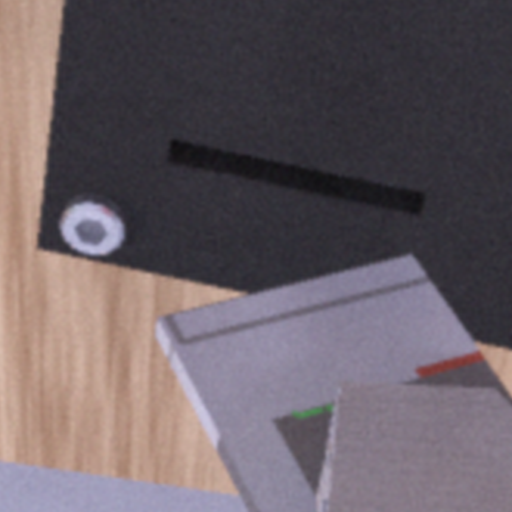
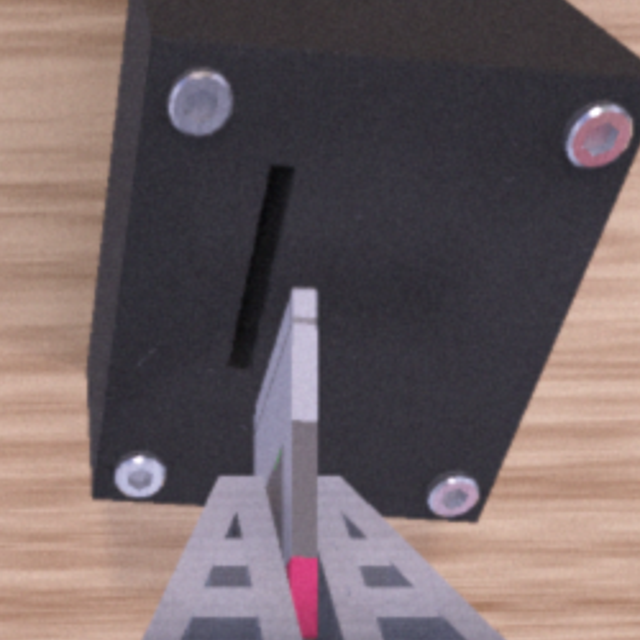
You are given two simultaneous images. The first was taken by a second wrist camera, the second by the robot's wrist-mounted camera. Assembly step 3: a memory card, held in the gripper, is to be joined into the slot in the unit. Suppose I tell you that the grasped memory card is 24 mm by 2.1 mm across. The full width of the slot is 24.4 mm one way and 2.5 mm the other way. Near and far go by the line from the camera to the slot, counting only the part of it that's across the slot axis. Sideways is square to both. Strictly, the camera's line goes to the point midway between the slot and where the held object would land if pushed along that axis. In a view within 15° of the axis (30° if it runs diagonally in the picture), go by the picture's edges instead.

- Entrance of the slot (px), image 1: (296, 179)
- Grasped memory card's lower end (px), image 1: (285, 291)
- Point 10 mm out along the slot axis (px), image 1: (289, 245)
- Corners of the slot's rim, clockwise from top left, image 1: (171, 140), (428, 195), (420, 217), (167, 163)
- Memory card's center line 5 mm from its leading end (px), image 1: (310, 333)
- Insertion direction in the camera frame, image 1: [0.15, -0.73, 0.67]
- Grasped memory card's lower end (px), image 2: (282, 352)
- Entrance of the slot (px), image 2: (259, 274)
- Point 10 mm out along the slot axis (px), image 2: (273, 319)
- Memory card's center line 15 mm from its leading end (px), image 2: (281, 493)
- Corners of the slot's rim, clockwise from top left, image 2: (271, 165), (295, 167), (249, 370), (228, 368)
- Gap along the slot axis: 16.3 mm
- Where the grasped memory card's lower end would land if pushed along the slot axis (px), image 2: (259, 275)
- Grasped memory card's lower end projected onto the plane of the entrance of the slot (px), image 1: (298, 179)

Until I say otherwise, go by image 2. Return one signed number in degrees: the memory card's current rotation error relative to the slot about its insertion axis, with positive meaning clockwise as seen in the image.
-5

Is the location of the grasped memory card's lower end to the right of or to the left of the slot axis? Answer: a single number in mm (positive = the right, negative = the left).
-0.1

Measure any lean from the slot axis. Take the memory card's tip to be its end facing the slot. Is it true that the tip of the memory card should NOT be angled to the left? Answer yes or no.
no

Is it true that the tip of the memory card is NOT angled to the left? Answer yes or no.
yes

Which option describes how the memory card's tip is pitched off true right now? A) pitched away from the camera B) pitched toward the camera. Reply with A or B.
B

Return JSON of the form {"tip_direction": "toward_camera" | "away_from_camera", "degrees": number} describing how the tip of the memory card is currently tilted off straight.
{"tip_direction": "toward_camera", "degrees": 27}
